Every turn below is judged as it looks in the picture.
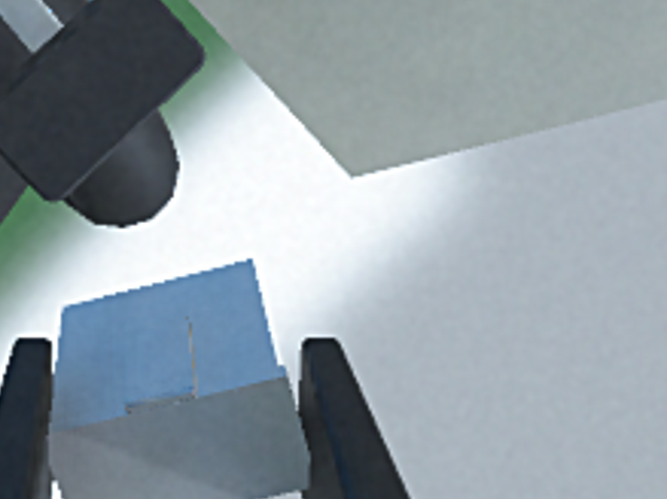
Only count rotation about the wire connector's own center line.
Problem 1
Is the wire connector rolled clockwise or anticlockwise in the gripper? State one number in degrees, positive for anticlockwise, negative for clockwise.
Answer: 16

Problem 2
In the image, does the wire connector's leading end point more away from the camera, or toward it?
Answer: away
